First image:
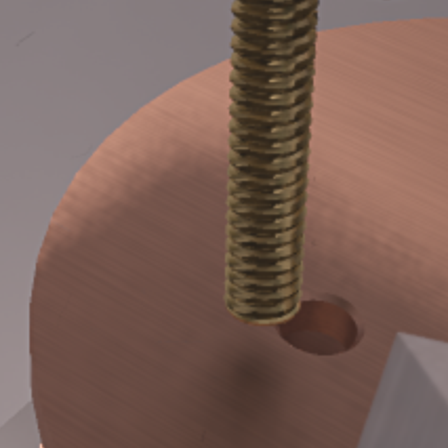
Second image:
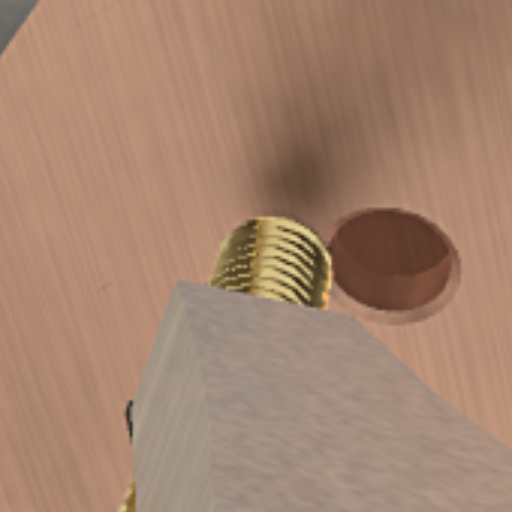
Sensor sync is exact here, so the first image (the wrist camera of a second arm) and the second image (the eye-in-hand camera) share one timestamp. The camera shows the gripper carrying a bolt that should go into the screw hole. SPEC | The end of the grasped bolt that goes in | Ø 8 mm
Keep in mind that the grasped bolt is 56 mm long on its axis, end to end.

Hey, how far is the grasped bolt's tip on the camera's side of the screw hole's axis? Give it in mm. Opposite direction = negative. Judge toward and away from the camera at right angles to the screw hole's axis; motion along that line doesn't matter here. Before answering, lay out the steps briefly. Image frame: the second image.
The second image: tip at (275, 266), screw hole at (387, 267)
The first image: tip at (262, 306), screw hole at (319, 322)
Let g be the gap along the axis, d the offset away from the second image's camera, and s the offset to the right in the second image
s ≈ -7.4 mm
In the second image it looks 1.4 mm out along the axis: 0.55 g + 0.84 d + 0.05 s = 1.4
In the first image it looks 0.5 mm out along the axis: 0.73 g - 0.49 d + 0.47 s = 0.5
Solving: g = 4.8 mm, d = -1.0 mm
Final answer: 1.0
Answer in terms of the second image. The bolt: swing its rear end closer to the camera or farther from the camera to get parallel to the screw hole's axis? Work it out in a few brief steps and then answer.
If it were straight, the bolt would be seen about 34° from end-on
It's seen about 24° from end-on
Its rear end leans 34 - 24 = 10° closer to the camera, so its tip points farther from the camera
Final answer: Farther
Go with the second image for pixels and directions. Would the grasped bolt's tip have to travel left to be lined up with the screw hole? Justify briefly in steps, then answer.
Tip at (275, 266), screw hole at (387, 267)
Gap along the axis ≈ 4.8 mm
Pushed straight in, it lands at (286, 230)
Its miss has a component of 107.3 px left
Scale that way ≈ 14.59 px/mm
Offset = 107.3 / 14.59 = 7.4 mm
Final answer: No
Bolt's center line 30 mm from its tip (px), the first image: (273, 32)
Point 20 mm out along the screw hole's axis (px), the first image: (350, 174)
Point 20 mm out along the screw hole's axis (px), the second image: (355, 446)
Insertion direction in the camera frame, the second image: [0.36, -0.46, 0.81]
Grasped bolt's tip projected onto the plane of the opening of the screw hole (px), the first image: (257, 338)
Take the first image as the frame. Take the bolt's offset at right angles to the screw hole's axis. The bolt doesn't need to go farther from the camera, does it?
Yes, it does.
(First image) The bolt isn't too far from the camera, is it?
No, it isn't.
